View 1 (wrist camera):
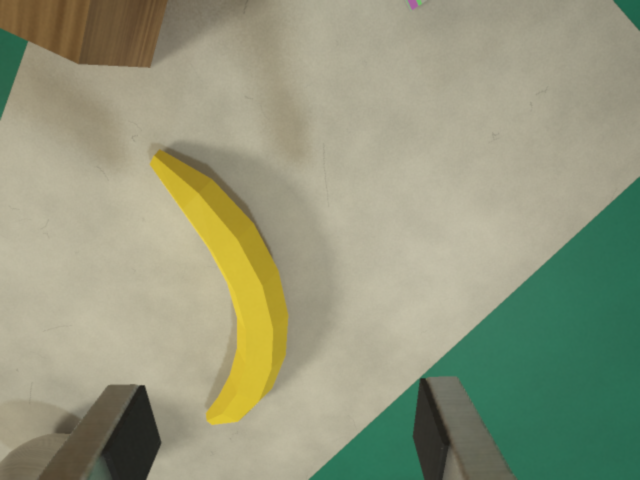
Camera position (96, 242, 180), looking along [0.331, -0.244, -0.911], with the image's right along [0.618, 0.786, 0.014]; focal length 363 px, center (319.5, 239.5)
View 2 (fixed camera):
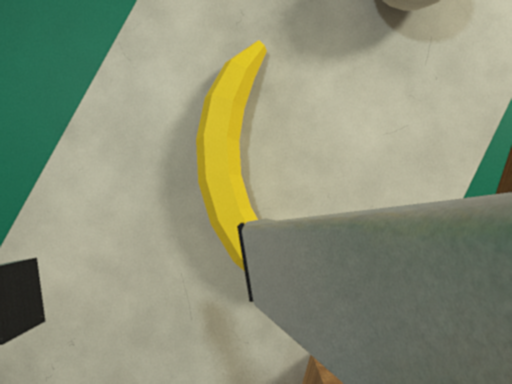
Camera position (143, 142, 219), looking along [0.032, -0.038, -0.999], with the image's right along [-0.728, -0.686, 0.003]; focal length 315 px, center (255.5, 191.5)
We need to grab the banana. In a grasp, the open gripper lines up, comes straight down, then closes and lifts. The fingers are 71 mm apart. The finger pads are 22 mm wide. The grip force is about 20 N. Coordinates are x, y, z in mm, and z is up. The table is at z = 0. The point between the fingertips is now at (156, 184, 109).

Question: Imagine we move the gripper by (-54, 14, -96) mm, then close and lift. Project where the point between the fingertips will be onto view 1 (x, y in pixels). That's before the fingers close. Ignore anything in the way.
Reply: (247, 154)

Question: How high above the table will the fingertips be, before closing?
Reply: 12 mm

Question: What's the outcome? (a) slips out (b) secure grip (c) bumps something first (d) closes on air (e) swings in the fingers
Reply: c
